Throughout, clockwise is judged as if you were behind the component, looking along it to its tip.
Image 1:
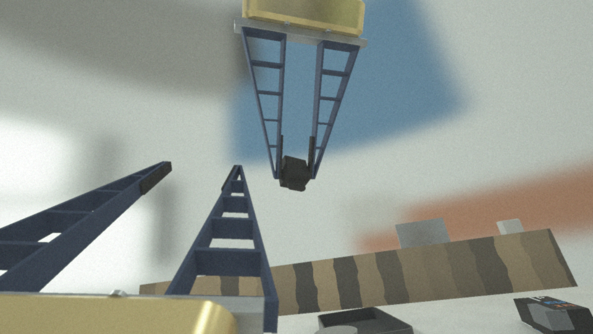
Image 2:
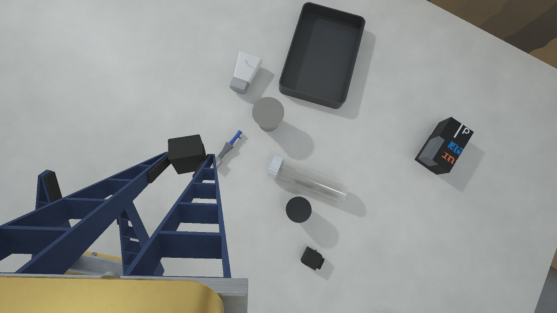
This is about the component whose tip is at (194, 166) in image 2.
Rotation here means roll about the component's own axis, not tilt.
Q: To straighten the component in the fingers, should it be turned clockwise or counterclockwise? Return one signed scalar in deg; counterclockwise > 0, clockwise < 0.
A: -16

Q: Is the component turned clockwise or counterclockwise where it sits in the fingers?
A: counterclockwise

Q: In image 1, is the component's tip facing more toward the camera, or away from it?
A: toward
